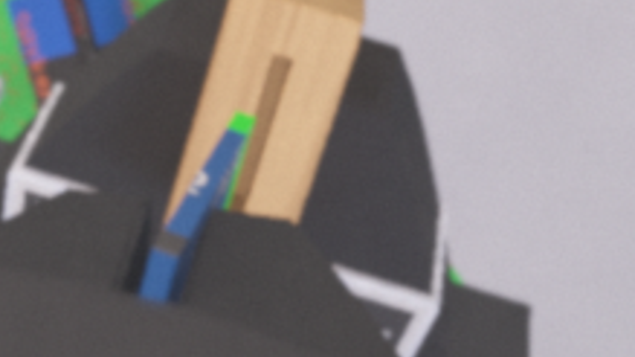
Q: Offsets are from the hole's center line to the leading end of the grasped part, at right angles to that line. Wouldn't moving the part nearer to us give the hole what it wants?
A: Yes

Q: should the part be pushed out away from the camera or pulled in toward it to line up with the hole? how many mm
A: pulled in toward the camera, 1 mm

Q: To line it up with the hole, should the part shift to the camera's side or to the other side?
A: the camera's side

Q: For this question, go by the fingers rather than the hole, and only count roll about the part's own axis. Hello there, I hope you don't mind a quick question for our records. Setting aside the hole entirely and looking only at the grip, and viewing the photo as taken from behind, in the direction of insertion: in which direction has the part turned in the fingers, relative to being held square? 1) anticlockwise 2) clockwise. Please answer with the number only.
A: 2

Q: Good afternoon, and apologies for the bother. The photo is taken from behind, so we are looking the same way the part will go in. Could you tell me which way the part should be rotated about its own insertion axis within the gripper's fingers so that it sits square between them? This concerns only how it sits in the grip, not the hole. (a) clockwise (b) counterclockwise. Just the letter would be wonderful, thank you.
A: b

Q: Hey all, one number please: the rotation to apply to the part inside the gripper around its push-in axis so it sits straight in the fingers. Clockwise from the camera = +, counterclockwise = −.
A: -10°

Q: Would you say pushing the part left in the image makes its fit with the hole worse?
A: Yes

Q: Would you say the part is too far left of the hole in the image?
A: Yes

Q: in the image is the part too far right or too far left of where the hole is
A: too far left

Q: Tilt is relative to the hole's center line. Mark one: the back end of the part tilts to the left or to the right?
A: left

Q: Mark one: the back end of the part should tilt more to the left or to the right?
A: right

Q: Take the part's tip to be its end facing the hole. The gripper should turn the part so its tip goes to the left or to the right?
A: So the tip goes to the left.
